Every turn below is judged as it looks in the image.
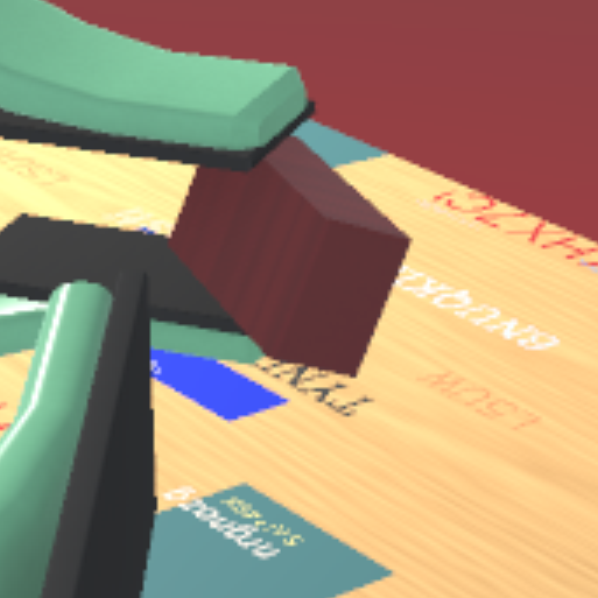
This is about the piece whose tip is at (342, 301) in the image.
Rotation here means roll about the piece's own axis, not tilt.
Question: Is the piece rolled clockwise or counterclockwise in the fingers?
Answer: Clockwise
